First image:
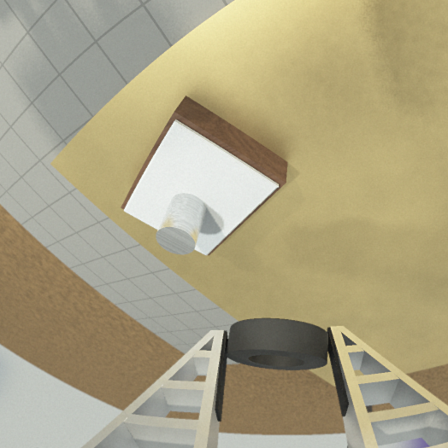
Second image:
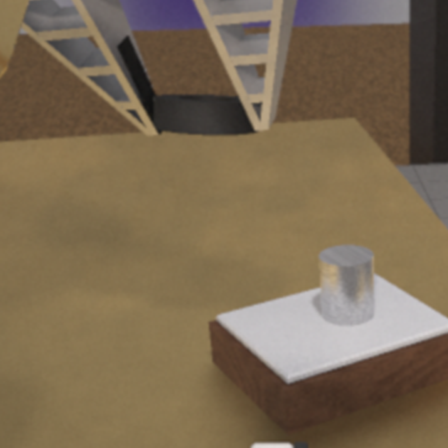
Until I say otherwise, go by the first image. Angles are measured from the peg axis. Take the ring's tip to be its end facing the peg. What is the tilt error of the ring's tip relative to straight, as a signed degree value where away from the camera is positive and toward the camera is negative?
-9.6°
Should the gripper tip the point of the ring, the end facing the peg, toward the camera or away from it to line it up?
Away from it
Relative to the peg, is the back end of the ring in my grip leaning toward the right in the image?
Yes
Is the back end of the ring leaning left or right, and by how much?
Right, 2.4°
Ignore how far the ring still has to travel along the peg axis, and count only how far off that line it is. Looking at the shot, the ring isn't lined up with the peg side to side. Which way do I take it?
Left
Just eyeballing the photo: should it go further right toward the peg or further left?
It should go further left.
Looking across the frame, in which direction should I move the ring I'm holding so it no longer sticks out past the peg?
To the left.
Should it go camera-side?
No.
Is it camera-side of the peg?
Yes.
